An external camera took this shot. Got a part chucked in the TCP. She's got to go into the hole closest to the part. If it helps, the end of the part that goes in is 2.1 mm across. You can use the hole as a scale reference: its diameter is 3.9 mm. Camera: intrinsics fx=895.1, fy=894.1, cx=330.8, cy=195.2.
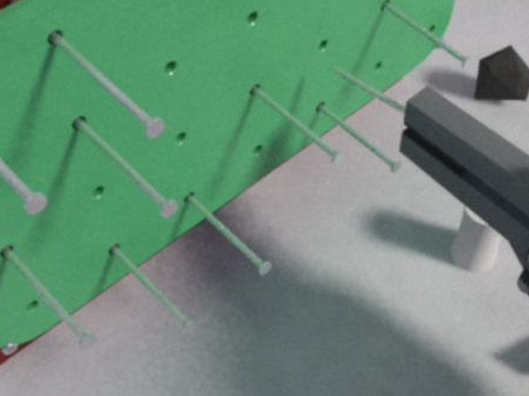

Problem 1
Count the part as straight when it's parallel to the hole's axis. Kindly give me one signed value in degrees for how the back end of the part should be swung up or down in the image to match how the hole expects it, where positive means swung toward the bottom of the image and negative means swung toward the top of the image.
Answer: +6°

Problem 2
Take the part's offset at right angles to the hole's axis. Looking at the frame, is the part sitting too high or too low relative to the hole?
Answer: Too low

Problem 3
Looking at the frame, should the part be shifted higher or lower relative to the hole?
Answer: Higher

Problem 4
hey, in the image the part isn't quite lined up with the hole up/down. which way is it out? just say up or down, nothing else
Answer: down

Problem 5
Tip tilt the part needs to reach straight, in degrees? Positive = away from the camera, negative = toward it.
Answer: +8°

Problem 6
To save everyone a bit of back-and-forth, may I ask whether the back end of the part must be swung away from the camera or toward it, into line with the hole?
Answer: Toward

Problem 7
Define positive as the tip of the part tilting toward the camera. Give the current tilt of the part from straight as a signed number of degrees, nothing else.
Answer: 8

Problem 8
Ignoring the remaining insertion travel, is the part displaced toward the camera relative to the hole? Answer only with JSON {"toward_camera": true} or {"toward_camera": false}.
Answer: {"toward_camera": true}
